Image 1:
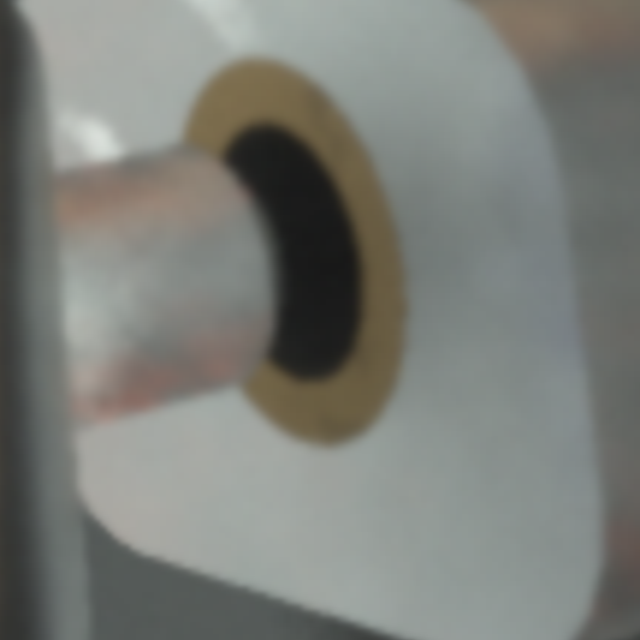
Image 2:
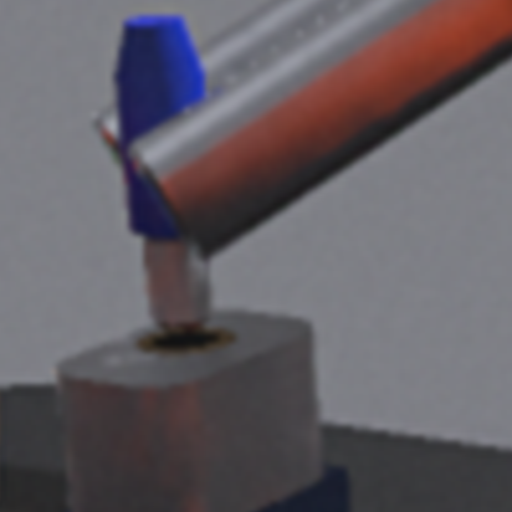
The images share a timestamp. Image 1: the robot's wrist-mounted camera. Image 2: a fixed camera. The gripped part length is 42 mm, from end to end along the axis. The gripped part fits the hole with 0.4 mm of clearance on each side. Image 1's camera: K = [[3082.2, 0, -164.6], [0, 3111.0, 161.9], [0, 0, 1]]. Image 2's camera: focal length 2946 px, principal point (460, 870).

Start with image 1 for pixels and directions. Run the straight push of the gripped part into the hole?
Yes. It's lined up and straight, so guide it straight in.
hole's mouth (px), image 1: (286, 252)
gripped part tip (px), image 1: (231, 258)
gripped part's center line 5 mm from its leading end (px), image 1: (116, 287)
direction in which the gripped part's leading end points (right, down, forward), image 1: [0.89, -0.20, 0.42]
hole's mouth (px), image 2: (186, 340)
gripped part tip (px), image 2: (182, 324)
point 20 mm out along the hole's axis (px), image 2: (172, 200)
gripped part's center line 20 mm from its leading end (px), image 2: (169, 183)
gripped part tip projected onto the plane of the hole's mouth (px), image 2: (184, 340)
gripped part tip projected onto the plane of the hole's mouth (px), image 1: (283, 245)
